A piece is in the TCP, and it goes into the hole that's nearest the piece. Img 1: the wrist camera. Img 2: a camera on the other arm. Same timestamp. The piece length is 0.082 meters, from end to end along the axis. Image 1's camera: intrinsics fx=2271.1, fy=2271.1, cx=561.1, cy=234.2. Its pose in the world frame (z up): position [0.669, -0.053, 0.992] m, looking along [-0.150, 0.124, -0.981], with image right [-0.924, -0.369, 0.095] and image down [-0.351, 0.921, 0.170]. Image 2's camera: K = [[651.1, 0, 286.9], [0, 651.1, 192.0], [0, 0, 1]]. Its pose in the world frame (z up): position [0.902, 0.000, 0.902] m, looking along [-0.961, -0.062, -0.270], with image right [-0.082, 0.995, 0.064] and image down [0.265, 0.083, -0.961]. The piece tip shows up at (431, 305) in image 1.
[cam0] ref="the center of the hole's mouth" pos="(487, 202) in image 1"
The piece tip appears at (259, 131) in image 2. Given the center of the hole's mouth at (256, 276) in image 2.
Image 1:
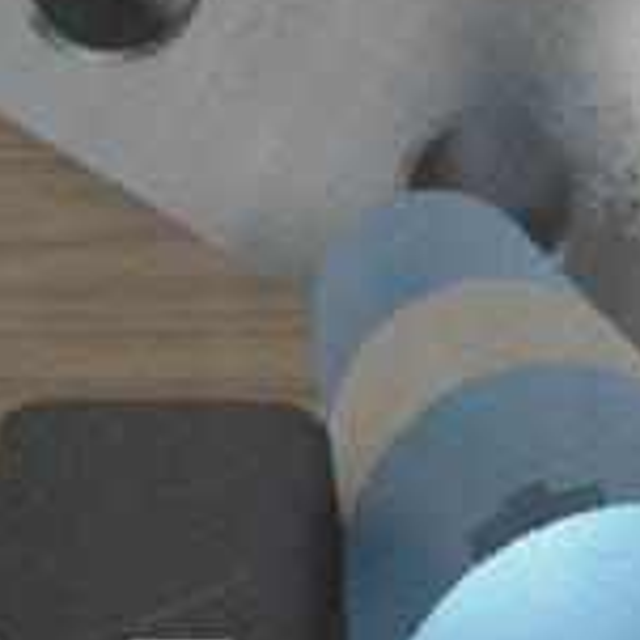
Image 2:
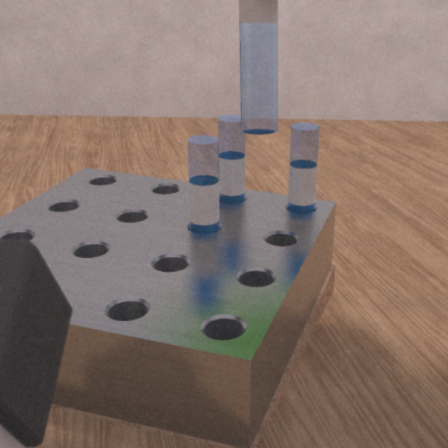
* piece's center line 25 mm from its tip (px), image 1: (465, 378)
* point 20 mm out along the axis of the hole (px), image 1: (478, 226)
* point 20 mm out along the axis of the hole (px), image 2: (257, 234)
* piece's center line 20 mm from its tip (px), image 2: (259, 79)
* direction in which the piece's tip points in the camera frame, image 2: [0.00, 0.97, 0.26]
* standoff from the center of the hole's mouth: 64.9 mm
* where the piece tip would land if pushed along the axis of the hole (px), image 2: (256, 278)
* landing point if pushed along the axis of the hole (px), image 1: (474, 202)

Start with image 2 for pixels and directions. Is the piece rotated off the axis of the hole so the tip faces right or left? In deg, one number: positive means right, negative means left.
1.4

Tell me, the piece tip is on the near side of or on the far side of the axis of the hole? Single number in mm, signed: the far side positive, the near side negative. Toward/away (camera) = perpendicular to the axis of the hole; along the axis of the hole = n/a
-1.1

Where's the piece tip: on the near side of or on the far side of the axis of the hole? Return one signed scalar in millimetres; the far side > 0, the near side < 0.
-1.1

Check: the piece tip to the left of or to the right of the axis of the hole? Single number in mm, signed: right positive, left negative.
0.3

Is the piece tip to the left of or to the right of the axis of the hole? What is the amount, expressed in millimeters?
0.3 mm right

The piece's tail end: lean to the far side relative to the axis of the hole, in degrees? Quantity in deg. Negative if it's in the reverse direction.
7.2
